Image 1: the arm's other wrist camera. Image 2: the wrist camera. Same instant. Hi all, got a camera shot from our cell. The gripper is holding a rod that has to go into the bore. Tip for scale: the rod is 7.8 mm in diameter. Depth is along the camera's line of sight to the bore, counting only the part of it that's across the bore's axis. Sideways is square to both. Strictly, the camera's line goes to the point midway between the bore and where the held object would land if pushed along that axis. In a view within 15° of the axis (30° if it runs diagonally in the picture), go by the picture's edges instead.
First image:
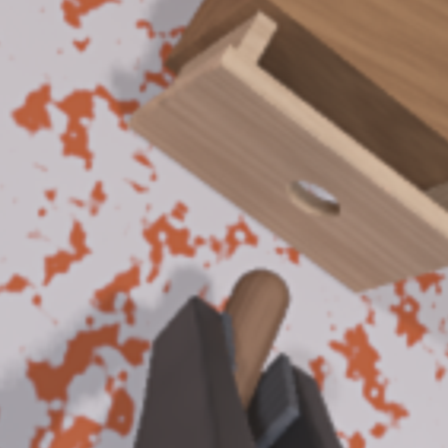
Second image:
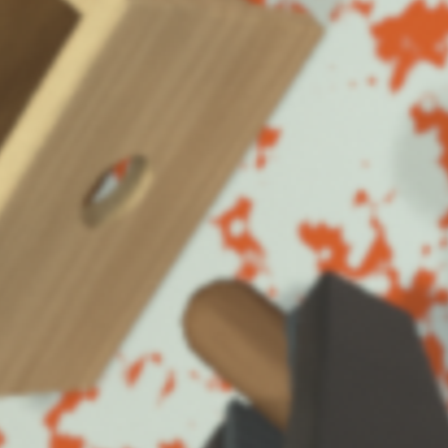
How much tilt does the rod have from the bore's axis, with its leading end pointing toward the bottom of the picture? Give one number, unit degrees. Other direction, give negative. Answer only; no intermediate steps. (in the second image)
4

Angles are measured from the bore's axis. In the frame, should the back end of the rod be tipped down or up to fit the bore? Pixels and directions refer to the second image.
down

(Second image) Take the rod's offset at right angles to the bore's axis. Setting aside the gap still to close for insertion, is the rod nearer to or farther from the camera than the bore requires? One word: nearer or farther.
nearer
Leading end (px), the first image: [271, 273]
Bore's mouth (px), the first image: [312, 199]
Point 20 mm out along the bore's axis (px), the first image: [250, 320]
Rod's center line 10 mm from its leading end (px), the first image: [242, 339]
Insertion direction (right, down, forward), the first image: [0.44, -0.78, 0.45]
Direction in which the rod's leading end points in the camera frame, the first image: [0.38, -0.82, 0.43]
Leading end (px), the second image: [196, 297]
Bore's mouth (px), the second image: [116, 192]
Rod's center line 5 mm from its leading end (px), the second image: [236, 331]
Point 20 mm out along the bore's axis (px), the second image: [263, 335]
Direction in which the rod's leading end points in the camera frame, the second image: [-0.71, -0.52, 0.48]
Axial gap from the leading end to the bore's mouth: 13.5 mm
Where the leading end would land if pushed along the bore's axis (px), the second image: [98, 201]
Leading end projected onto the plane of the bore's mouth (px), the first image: [313, 192]
